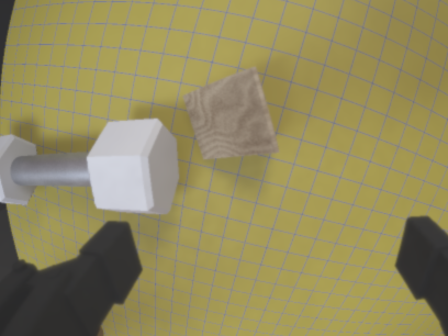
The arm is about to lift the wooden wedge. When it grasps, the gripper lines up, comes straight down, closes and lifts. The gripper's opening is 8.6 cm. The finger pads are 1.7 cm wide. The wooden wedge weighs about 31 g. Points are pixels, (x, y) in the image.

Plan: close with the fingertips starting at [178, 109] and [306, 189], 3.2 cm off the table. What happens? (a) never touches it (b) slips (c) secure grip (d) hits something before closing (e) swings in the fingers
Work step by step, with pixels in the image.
Way in: clear.
The fingers overlap it by 0.7 cm from their tips.
They meet a corner or a slope.
That's too steep for friction to hold.
Answer: b
